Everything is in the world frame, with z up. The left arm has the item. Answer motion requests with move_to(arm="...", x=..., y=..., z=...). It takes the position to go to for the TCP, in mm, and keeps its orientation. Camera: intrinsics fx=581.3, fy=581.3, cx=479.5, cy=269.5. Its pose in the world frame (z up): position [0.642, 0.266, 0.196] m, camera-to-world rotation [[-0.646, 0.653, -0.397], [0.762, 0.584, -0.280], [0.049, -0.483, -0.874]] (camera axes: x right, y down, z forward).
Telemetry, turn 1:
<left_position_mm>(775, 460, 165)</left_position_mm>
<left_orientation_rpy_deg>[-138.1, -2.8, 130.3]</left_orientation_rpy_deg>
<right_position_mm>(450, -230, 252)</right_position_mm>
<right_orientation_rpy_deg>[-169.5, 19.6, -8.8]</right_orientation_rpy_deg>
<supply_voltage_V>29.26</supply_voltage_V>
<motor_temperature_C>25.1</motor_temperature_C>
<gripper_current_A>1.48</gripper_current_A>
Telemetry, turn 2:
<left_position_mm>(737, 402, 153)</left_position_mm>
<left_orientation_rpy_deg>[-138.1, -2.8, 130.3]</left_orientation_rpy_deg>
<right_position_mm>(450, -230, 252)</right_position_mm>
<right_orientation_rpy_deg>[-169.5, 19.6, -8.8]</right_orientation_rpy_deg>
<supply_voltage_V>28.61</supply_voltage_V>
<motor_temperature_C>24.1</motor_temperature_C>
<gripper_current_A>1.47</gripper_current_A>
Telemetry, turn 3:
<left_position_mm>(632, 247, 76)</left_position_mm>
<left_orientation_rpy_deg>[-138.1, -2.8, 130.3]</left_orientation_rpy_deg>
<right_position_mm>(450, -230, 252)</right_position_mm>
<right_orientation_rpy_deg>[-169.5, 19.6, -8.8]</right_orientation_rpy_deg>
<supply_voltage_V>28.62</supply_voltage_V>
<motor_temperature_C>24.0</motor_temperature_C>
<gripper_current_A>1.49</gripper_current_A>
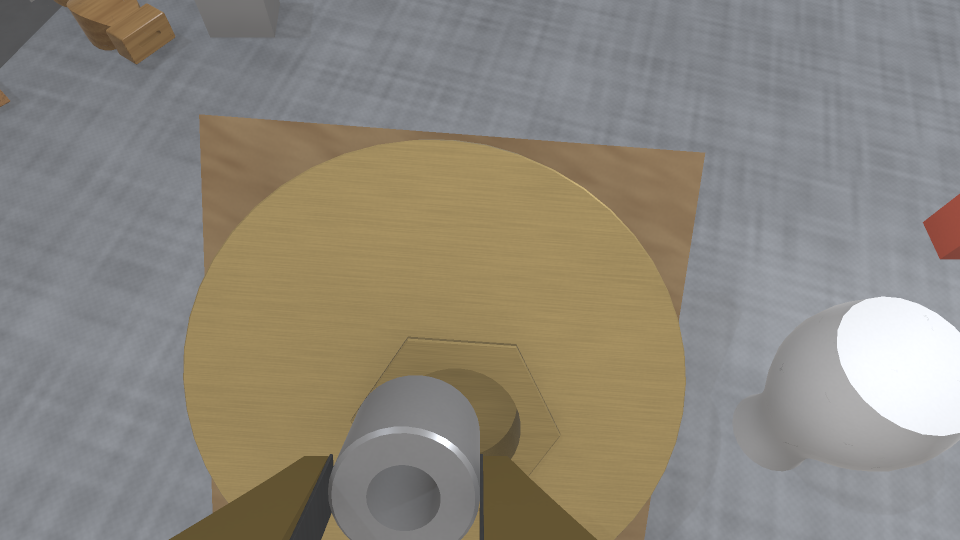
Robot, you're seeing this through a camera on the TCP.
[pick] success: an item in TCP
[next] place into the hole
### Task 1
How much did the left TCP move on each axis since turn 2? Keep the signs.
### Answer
(-105, -155, -77)
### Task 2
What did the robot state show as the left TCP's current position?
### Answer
(632, 247, 76)
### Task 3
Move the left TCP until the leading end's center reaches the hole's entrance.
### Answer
move_to(arm="left", x=623, y=251, z=65)
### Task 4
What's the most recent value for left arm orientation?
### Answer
[-138.1, -2.8, 130.3]
